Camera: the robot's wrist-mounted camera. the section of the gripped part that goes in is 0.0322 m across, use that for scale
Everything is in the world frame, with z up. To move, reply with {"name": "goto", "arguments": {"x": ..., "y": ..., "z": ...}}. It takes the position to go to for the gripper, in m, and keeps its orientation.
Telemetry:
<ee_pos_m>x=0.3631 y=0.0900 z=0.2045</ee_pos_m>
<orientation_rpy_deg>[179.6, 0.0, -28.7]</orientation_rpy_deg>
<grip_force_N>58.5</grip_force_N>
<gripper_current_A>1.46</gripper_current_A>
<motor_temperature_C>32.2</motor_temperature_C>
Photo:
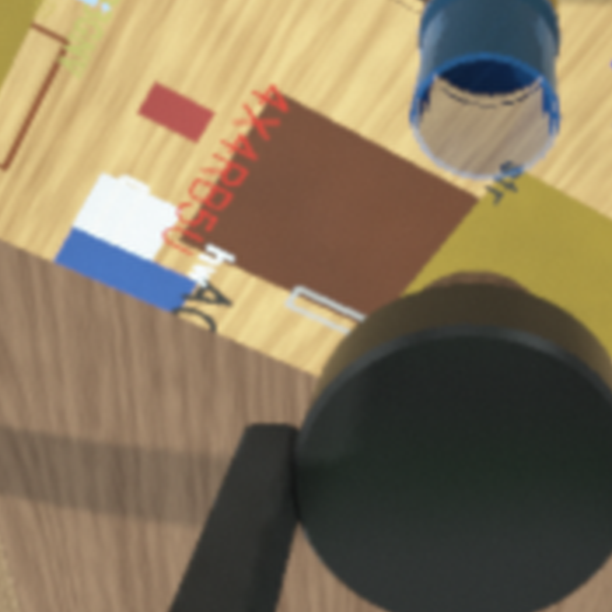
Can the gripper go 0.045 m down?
{"name": "goto", "arguments": {"x": 0.3631, "y": 0.0900, "z": 0.1595}}
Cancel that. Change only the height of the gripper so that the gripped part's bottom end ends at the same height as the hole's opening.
{"name": "goto", "arguments": {"x": 0.3631, "y": 0.0900, "z": 0.1368}}
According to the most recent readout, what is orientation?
[179.6, 0.0, -28.7]
